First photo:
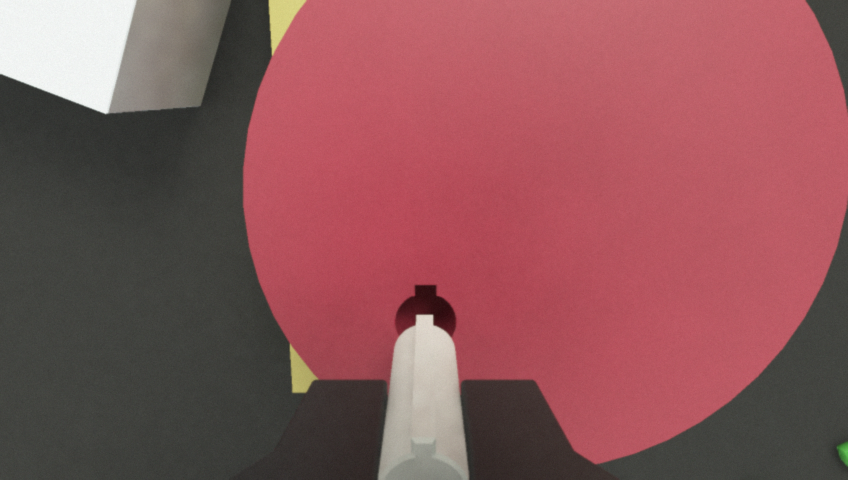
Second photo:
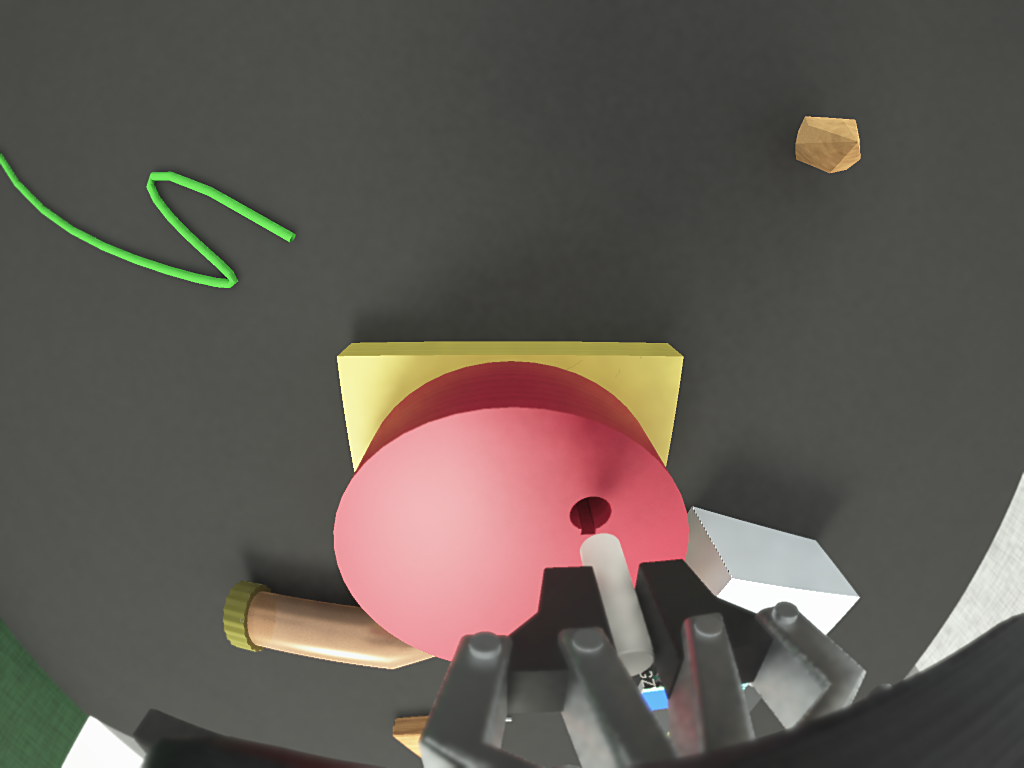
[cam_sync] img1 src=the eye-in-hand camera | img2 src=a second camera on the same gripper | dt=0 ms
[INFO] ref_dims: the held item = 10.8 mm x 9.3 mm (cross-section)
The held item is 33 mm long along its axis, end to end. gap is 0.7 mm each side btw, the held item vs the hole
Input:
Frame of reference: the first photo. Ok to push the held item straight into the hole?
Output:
Yes. It's lined up and straight, so guide it straight in.
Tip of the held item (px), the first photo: (424, 351)
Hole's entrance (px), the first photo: (425, 322)
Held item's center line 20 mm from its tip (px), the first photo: (424, 423)
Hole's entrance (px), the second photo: (590, 513)
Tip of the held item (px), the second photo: (599, 547)
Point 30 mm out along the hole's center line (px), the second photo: (614, 602)
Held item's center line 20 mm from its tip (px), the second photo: (616, 613)
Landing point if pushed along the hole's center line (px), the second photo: (591, 515)
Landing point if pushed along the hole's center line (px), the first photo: (424, 320)
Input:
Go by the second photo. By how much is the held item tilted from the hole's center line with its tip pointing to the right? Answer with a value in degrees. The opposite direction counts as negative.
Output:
0
